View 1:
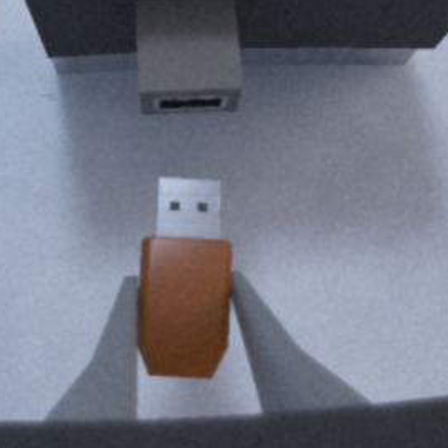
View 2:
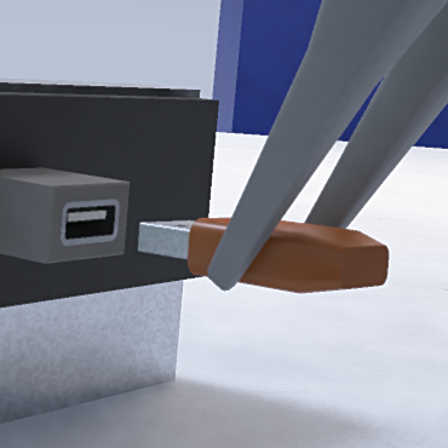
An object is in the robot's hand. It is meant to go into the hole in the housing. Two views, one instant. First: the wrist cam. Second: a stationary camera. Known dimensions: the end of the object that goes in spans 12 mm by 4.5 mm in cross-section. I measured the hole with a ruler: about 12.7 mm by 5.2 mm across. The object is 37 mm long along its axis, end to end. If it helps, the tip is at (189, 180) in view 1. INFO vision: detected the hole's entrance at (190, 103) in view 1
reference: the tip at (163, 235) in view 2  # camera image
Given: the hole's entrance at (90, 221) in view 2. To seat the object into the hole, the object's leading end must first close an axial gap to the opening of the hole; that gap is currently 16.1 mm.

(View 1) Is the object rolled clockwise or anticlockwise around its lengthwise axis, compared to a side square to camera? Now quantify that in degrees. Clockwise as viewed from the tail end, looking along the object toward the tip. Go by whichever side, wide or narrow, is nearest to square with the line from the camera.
clockwise, 2°
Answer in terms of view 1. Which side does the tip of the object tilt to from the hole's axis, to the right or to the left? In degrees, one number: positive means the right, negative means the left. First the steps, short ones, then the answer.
Tip at (189, 180)
30 mm back along its center line: (182, 337)
If it were straight, that would be at (196, 337)
The difference has a component of 14.3 px to the left
At about 5.36 px/mm, that's 14.3 / 5.36 = 2.7 mm
Its tail end leans asin(2.7 / 30) = 5° that way, so its tip points to the right
=> 5
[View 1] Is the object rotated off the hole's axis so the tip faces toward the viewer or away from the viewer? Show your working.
If it were straight, the object would be seen about 76° from end-on
It's seen about 73° from end-on
Its tail end leans 76 - 73 = 3° toward the viewer, so its tip points away from the viewer
=> away
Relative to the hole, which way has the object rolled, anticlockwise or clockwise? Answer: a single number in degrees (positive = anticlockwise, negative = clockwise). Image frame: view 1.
-1
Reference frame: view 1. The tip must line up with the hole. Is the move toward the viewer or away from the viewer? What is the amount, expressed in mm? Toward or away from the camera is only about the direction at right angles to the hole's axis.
away, 0.3 mm
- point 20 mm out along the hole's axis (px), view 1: (196, 200)
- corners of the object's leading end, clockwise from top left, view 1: (158, 175), (221, 179), (218, 185), (158, 182)
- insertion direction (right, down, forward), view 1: [-0.03, -0.98, 0.18]
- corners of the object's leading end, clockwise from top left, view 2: (138, 222), (189, 220), (187, 248), (136, 251)
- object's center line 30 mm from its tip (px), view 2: (320, 259)
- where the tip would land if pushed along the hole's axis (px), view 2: (86, 220)
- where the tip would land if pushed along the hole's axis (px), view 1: (184, 102)
